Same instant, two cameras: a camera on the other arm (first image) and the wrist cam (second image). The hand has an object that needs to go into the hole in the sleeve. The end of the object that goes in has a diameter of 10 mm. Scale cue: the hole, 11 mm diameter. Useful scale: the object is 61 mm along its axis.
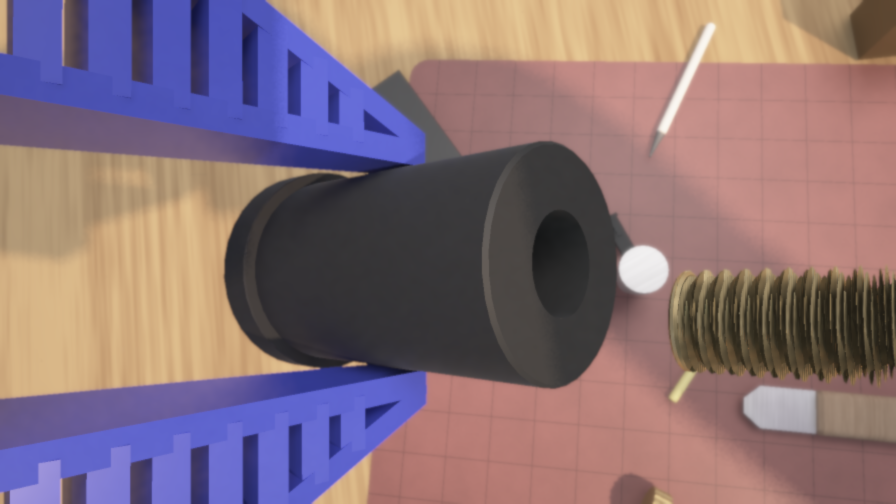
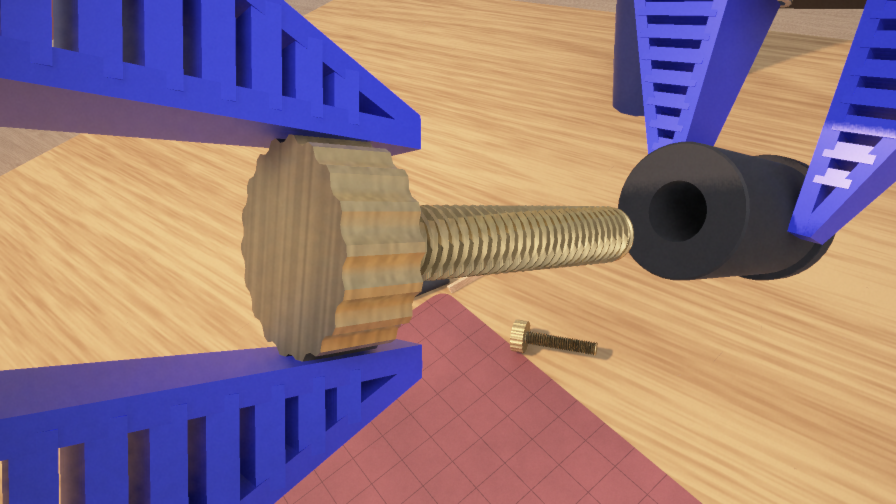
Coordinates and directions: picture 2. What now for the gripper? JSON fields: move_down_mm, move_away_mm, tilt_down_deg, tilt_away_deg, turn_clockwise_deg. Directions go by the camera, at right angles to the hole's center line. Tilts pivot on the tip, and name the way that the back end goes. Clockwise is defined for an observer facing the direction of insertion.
{"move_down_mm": -4.6, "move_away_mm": -6.9, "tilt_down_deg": -2, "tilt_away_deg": 0, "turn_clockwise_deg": 0}
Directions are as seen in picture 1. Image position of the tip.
(684, 321)
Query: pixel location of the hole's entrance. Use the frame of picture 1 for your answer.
(562, 263)
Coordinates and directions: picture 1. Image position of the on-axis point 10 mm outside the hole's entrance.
(660, 261)
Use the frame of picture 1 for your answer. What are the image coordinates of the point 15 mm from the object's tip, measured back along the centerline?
(874, 325)
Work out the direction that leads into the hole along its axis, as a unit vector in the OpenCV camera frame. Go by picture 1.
[-0.75, 0.03, 0.66]
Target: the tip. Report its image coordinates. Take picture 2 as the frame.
(610, 234)
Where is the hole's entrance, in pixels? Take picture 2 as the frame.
(676, 211)
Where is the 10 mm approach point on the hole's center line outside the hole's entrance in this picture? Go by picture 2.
(647, 209)
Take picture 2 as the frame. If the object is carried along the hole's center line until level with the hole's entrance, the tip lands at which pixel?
(639, 234)
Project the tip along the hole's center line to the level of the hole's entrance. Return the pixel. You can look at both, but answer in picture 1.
(593, 317)
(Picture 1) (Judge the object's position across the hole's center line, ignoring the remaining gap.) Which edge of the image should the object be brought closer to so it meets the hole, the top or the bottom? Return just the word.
top
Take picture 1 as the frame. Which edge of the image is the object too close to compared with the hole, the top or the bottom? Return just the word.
bottom
